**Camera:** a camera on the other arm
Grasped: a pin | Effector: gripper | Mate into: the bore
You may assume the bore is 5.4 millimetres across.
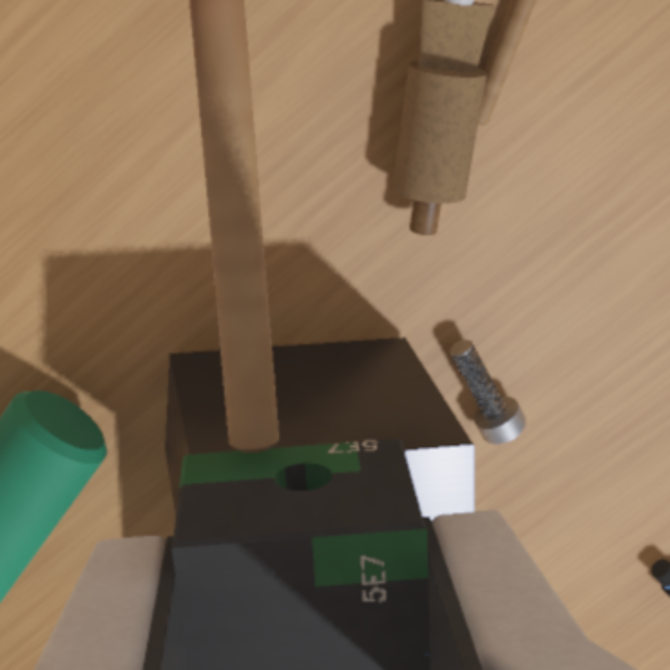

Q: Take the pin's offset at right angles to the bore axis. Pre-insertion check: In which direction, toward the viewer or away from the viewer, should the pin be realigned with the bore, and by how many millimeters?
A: Toward the viewer, 4.5 mm
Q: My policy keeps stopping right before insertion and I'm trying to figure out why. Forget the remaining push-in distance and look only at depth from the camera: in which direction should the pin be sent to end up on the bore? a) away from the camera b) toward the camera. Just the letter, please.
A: b
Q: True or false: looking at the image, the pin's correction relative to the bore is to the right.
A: True
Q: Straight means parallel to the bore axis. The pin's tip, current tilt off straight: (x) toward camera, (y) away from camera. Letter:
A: x
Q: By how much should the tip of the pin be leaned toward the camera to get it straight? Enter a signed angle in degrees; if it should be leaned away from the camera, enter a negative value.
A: -7°
